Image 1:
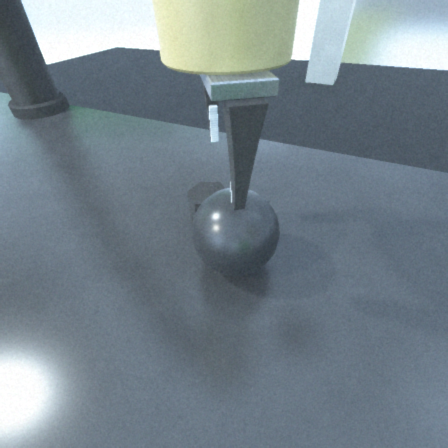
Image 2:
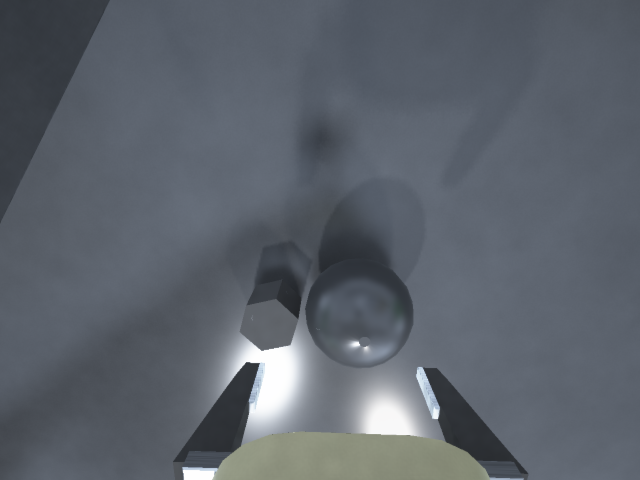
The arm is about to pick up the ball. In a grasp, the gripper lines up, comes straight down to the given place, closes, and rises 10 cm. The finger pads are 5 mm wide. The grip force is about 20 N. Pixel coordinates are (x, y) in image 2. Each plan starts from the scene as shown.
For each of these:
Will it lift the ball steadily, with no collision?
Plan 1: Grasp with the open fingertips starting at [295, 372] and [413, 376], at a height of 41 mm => No.
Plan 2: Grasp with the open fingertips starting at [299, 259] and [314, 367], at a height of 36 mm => No.
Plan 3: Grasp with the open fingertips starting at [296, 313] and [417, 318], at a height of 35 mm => Yes.
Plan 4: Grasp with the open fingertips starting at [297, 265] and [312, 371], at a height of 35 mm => No.
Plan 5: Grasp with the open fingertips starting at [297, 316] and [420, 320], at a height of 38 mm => Yes.
